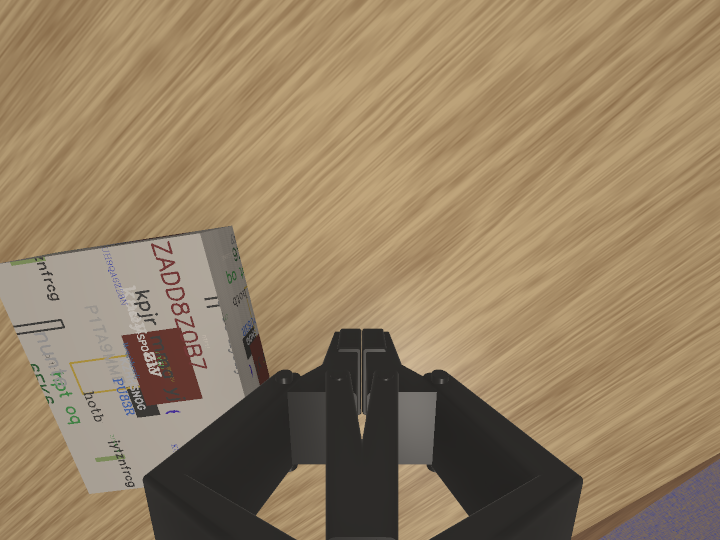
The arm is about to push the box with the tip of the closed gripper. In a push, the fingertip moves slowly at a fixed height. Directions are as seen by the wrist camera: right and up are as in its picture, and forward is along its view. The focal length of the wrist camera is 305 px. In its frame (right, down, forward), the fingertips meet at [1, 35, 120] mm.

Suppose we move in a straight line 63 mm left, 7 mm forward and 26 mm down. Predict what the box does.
It slides, and turns clockwise by about 30° (seen from above).

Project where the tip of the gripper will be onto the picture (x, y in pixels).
[210, 416]

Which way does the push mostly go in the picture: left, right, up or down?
left

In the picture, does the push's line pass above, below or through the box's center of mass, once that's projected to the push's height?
Below it

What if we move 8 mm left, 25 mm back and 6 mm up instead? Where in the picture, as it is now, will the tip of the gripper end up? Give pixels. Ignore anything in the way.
[335, 364]

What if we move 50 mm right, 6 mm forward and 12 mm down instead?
[483, 384]

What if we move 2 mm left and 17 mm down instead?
[356, 402]

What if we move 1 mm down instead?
[361, 360]

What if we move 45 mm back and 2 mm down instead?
[362, 417]
